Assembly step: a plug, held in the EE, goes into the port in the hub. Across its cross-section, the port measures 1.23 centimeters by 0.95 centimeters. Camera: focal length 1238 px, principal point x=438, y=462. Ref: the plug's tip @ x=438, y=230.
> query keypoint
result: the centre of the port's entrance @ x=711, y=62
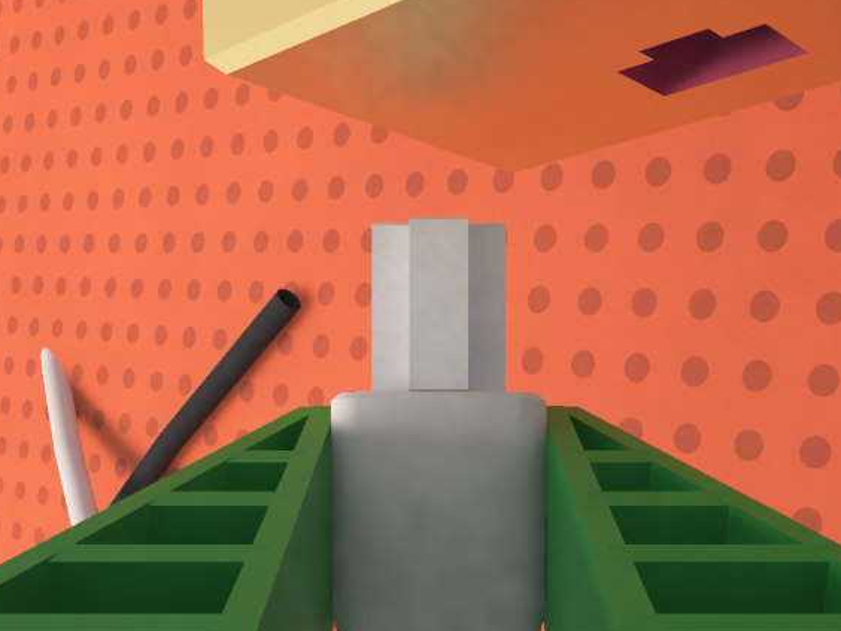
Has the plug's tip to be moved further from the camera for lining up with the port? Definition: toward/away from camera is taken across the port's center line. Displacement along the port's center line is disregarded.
no

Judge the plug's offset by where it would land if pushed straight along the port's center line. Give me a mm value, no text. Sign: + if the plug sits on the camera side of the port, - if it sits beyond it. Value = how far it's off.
-14.9

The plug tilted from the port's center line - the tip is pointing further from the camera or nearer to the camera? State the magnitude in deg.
nearer, 2°

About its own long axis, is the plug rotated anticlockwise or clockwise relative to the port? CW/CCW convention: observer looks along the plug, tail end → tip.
clockwise

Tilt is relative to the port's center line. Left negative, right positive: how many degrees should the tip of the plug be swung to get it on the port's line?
-2°

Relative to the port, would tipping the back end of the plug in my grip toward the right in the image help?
Yes
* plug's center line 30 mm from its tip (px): x=438, y=566
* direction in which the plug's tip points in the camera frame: [0.00, -1.00, 0.03]
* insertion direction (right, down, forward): [-0.04, -1.00, 0.07]
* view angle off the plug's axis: 77°

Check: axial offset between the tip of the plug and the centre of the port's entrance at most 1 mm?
no
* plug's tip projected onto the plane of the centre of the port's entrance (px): x=435, y=147
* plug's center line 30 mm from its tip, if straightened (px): x=451, y=567
